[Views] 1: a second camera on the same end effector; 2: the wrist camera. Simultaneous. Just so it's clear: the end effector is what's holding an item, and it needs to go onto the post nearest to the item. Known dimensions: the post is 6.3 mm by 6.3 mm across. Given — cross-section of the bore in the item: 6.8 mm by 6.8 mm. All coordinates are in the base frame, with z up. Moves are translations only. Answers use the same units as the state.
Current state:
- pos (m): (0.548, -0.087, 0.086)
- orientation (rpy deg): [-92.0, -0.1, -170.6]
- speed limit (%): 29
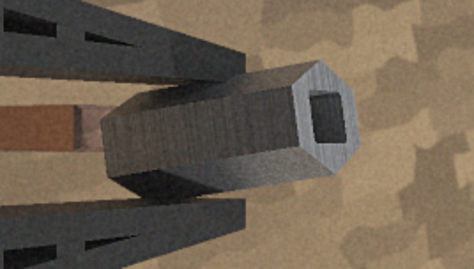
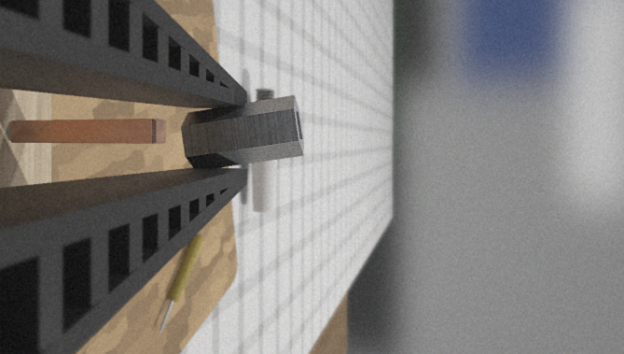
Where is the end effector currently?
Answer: (0.548, -0.087, 0.086)

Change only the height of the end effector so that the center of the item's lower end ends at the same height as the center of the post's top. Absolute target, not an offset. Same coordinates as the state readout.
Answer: (0.548, -0.087, 0.077)
